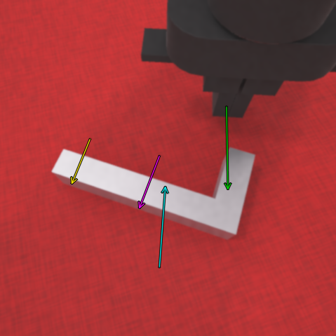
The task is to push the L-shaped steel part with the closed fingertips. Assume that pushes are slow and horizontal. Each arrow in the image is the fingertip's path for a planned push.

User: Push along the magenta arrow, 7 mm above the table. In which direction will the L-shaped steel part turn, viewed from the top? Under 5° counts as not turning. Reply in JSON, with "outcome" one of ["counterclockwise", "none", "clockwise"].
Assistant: {"outcome": "counterclockwise"}
